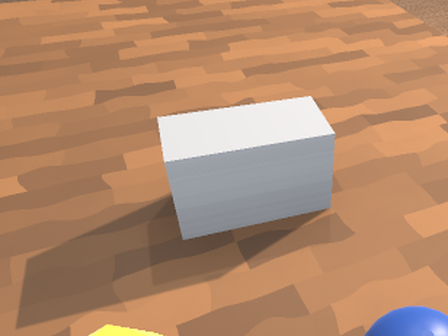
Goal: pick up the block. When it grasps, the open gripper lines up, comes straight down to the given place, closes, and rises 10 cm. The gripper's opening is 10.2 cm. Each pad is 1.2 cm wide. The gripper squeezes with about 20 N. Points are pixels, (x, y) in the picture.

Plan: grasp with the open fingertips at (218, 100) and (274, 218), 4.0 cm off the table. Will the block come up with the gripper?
Yes
